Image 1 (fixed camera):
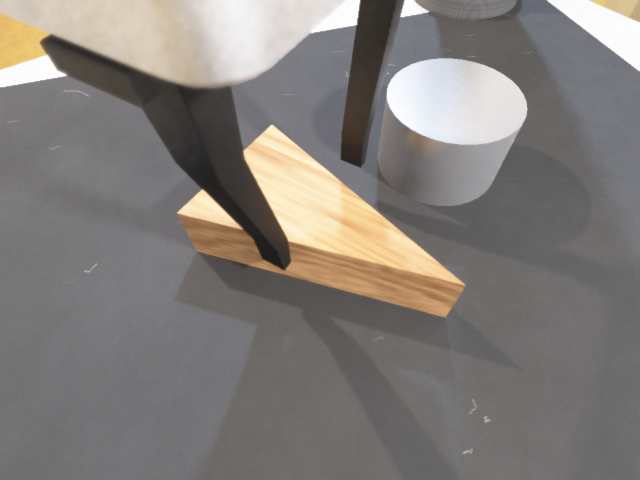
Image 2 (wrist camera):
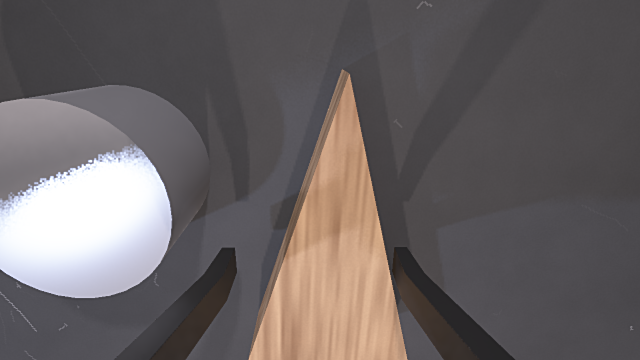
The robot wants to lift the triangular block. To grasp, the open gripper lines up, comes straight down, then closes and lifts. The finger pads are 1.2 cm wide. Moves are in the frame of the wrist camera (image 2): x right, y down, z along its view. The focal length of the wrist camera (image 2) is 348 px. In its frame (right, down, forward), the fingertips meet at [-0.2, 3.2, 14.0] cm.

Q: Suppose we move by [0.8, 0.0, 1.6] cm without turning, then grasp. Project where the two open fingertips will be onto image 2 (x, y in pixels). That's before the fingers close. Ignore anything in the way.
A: [263, 251] and [404, 250]

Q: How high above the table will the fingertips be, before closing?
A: 0.8 cm

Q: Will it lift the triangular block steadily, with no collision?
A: Yes.
